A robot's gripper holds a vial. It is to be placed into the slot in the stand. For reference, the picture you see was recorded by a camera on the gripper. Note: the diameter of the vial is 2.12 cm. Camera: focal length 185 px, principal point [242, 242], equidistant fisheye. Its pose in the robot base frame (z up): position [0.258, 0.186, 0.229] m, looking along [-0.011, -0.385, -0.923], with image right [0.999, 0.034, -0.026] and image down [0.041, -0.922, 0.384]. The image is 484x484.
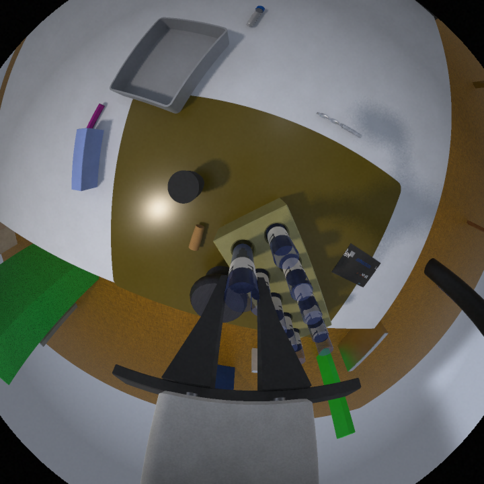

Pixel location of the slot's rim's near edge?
[243, 240]
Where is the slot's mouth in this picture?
[243, 250]
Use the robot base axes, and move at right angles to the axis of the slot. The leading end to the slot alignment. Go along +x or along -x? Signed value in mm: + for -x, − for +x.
-0.4
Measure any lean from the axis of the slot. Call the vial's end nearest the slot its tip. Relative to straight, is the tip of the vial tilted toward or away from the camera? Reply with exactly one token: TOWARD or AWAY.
AWAY
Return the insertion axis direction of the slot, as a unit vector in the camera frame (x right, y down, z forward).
[0.03, -0.38, 0.92]
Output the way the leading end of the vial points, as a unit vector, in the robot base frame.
[-0.01, -0.17, -0.99]
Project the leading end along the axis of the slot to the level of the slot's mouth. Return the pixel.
[242, 252]
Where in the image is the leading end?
[242, 252]
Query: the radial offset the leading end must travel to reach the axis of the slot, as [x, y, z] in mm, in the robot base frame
[0.4, 2.2, 0.0]
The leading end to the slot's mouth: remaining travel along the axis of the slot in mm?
Can't tell exactly from this far: about 0 to 19 mm. A closer look would help.
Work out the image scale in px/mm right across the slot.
0.9
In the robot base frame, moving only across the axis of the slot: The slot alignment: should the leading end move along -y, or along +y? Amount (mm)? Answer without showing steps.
2.2 mm +y
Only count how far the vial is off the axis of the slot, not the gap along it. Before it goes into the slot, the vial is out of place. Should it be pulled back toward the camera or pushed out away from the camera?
Pulled back
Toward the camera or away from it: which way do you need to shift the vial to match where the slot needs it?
Toward
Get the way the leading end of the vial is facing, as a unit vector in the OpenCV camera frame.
[0.01, -0.22, 0.98]
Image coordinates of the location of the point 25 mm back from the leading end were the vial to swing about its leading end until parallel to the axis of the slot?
[242, 264]
